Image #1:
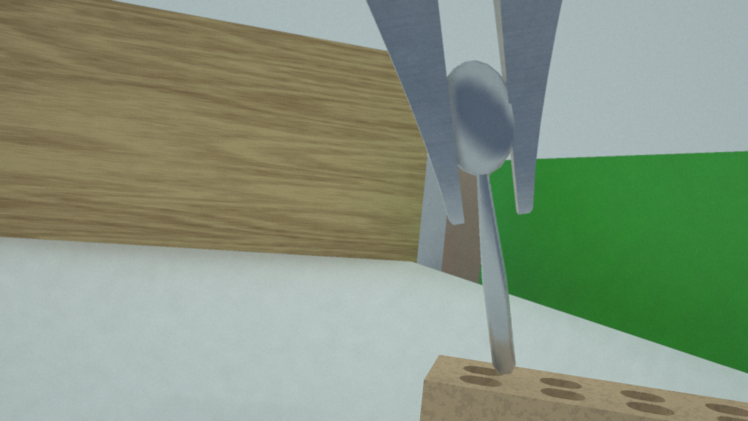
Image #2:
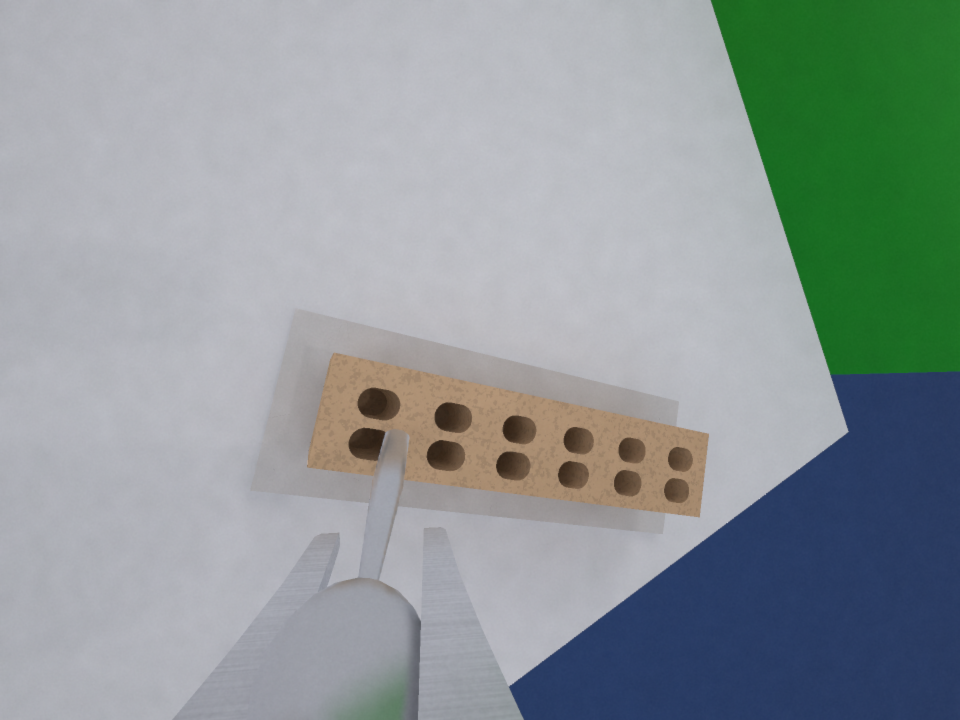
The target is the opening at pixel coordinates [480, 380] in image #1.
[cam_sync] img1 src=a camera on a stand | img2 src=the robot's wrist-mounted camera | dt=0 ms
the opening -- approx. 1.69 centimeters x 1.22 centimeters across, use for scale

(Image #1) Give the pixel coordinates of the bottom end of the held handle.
(505, 372)
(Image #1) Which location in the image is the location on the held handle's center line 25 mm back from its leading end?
(498, 317)
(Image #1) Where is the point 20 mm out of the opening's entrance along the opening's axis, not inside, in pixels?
(485, 331)
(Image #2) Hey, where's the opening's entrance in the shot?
(370, 444)
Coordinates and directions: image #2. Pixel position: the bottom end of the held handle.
(397, 433)
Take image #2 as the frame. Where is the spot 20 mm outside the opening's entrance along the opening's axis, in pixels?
(377, 451)
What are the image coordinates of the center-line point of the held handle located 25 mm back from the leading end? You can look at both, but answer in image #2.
(392, 460)
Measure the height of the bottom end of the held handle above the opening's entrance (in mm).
3
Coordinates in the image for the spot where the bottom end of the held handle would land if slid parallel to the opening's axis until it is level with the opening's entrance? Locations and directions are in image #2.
(396, 432)
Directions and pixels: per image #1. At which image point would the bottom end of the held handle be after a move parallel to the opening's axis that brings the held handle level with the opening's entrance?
(504, 380)
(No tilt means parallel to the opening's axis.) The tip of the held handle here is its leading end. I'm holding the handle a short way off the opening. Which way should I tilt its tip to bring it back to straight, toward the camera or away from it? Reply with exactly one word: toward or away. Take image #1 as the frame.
toward
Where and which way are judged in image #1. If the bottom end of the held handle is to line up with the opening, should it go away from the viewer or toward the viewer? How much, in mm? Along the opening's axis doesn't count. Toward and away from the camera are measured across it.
6 mm toward
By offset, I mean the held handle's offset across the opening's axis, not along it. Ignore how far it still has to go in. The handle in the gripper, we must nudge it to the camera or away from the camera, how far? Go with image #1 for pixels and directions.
To the camera, 6 mm.
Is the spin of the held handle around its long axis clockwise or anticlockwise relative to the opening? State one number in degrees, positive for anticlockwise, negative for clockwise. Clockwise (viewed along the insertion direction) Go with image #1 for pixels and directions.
1.4
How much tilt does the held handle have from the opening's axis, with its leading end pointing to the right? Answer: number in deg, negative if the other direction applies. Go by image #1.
10.9
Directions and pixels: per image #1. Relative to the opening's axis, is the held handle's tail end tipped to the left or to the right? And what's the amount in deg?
10.9 degrees left
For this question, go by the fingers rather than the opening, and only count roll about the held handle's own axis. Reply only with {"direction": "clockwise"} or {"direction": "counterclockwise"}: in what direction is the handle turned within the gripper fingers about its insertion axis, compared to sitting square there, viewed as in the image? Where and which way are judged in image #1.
{"direction": "clockwise"}
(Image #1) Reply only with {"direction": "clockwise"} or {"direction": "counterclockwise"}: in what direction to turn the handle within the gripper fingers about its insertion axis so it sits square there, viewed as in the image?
{"direction": "counterclockwise"}
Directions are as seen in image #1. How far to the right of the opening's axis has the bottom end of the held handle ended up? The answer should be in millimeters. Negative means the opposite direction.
9
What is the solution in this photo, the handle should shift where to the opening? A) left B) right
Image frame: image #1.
A
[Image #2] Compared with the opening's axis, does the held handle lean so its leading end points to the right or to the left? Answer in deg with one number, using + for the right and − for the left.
13.8
